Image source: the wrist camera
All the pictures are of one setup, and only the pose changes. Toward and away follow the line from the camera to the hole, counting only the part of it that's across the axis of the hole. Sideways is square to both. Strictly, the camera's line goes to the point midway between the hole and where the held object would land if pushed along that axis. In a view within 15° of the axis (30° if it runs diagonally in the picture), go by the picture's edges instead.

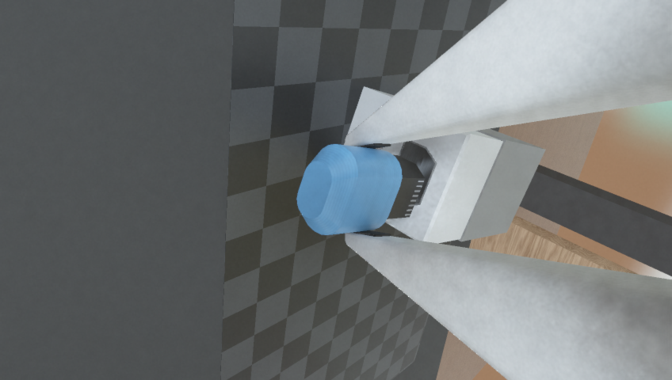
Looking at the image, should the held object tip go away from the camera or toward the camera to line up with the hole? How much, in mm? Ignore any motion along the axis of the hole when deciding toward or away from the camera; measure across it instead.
Toward, 1.8 mm
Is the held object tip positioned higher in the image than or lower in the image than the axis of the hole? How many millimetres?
Lower, 5.0 mm
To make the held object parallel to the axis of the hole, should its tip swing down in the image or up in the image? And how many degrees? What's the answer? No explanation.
0.0 degrees
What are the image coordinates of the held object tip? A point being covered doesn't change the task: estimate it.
(402, 190)
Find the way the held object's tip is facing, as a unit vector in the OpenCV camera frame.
[0.65, 0.00, 0.76]

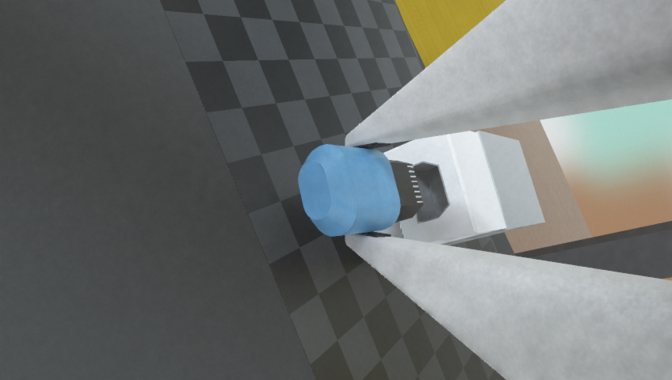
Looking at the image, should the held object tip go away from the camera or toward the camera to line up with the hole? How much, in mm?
Away, 0.2 mm
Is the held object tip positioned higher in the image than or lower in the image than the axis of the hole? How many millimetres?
Higher, 0.3 mm
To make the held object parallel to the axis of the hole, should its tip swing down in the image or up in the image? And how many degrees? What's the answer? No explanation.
Down, 0.1 degrees
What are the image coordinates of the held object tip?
(402, 189)
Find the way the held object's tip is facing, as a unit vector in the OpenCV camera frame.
[0.64, 0.00, 0.77]

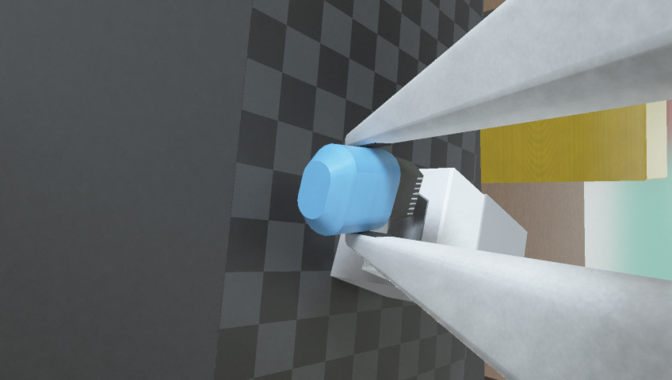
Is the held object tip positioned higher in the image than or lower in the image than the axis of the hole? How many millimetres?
Higher, 7.8 mm
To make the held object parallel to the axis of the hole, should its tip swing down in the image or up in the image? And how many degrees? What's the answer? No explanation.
Down, 18.5 degrees
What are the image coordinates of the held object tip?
(402, 190)
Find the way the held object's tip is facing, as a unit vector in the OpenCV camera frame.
[0.65, 0.00, 0.76]

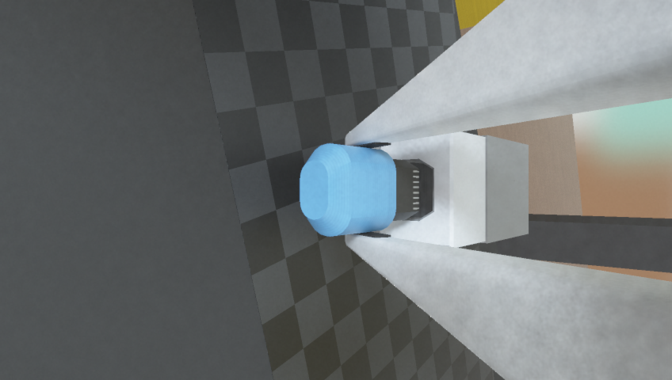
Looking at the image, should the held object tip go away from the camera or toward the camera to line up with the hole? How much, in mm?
0.0 mm
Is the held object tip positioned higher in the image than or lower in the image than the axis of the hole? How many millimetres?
0.0 mm
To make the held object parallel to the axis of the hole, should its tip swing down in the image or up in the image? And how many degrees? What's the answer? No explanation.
0.0 degrees
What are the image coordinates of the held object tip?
(402, 190)
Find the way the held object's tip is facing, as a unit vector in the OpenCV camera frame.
[0.65, 0.00, 0.76]

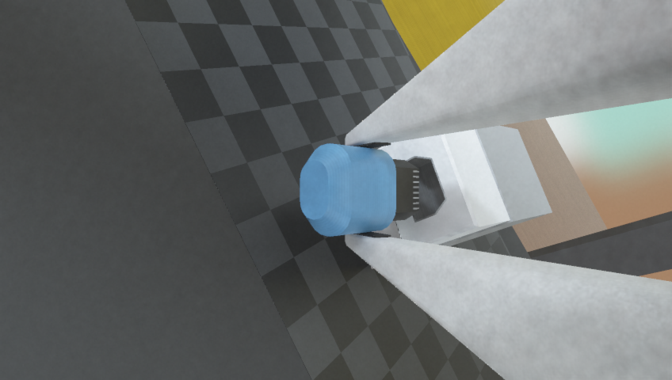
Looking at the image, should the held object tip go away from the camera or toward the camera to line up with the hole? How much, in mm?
Toward, 2.9 mm
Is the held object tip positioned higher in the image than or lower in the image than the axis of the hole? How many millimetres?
Lower, 0.9 mm
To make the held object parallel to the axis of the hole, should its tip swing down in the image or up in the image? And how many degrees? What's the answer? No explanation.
Up, 1.7 degrees
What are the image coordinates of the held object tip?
(402, 190)
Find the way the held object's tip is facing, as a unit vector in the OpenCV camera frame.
[0.65, 0.00, 0.76]

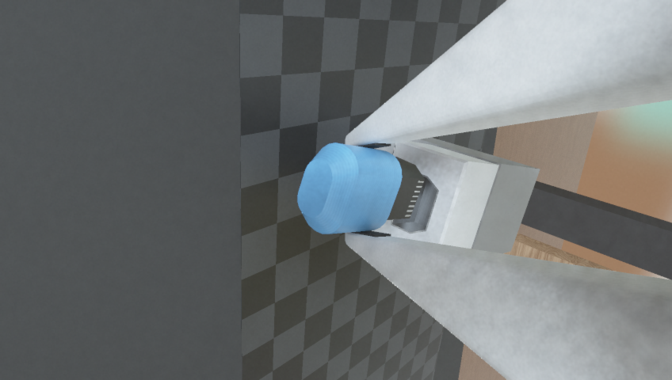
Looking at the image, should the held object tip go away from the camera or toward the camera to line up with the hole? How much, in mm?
Away, 1.3 mm
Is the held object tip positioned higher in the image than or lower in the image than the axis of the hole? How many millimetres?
Higher, 4.6 mm
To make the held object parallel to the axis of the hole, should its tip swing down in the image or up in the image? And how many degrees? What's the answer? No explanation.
Up, 0.9 degrees
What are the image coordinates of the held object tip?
(402, 191)
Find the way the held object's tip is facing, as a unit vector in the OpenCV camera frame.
[0.64, 0.02, 0.77]
